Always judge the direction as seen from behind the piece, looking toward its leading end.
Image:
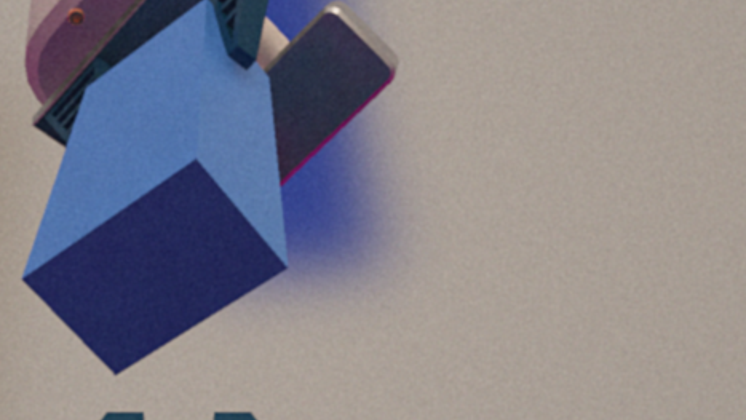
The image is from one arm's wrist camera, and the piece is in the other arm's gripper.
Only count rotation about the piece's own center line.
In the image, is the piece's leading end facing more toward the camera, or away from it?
Toward
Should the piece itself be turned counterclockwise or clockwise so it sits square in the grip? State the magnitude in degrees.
11 degrees clockwise
